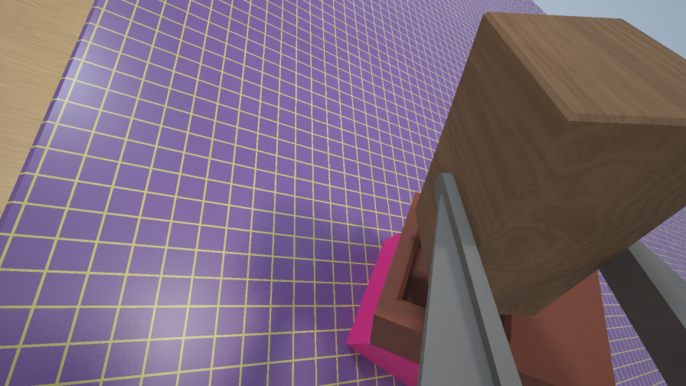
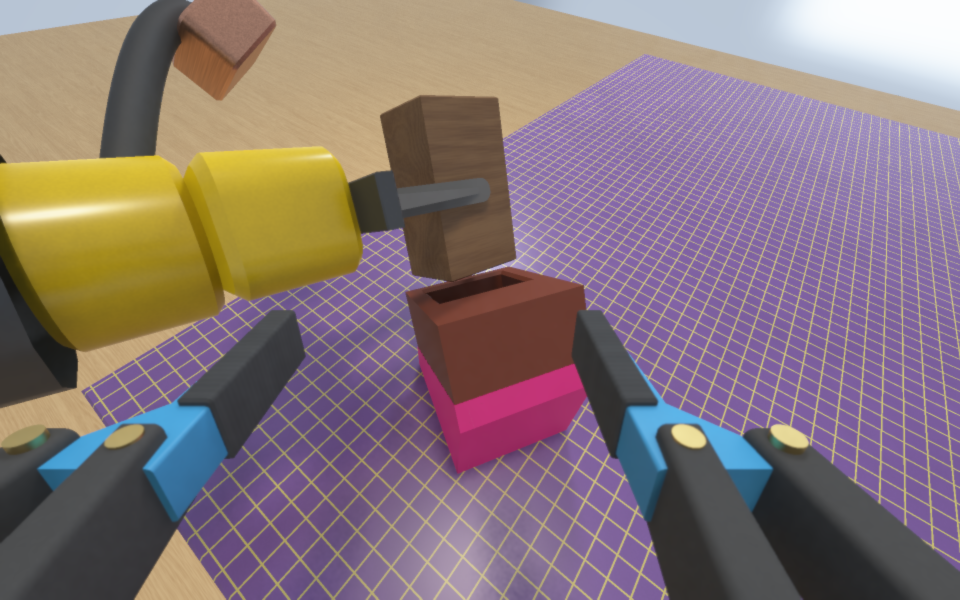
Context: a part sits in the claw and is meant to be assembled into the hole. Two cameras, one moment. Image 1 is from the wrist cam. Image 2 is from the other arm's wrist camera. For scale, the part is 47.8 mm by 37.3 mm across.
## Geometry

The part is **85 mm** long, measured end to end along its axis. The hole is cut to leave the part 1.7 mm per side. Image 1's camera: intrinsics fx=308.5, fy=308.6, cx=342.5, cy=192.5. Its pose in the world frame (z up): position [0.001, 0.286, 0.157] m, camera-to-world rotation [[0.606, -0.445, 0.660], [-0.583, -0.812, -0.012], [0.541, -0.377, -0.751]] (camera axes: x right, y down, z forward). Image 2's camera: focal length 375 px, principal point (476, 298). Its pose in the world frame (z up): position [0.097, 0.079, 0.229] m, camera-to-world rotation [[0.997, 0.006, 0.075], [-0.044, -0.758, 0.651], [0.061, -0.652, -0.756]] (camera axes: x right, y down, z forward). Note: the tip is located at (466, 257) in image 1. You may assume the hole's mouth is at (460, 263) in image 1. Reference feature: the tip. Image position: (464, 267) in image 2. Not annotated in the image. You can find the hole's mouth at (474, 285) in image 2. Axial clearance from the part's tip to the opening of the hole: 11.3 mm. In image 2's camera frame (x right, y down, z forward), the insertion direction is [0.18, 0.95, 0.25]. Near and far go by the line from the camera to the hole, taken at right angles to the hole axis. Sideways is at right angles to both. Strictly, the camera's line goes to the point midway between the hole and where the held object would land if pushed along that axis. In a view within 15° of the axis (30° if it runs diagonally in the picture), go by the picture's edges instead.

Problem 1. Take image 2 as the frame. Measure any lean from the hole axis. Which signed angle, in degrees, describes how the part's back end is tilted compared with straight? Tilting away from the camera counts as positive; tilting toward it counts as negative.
-3°
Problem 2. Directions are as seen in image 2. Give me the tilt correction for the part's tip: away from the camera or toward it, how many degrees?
Toward the camera, 3°
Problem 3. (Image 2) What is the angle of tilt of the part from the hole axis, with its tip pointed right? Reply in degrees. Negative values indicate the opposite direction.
-2
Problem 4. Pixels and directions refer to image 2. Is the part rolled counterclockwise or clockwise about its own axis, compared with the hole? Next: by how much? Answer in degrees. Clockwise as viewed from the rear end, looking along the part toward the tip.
21° counterclockwise
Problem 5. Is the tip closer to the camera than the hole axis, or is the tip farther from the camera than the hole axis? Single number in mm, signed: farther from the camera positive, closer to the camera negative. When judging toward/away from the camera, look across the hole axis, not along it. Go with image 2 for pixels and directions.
-1.3
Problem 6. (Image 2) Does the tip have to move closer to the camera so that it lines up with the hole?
No
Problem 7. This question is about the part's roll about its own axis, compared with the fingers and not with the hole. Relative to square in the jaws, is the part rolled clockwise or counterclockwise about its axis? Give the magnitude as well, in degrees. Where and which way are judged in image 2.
0°
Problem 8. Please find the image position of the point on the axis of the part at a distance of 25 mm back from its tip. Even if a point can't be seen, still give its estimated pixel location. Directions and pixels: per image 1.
(490, 221)
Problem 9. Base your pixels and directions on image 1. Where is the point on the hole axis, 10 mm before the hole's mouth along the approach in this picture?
(466, 251)
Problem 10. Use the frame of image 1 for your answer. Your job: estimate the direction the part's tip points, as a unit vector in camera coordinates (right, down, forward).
[-0.04, 0.66, 0.75]
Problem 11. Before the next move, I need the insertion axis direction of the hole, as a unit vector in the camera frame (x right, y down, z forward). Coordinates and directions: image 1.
[0.02, 0.67, 0.74]
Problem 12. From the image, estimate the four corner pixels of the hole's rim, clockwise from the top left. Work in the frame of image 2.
(425, 289), (500, 271), (529, 279), (441, 302)
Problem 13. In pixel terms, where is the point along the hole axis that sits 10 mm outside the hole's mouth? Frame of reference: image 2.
(471, 268)
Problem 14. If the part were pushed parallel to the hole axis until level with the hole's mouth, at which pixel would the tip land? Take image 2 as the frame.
(468, 286)
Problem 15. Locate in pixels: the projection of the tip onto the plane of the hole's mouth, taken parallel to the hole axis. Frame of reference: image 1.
(459, 270)
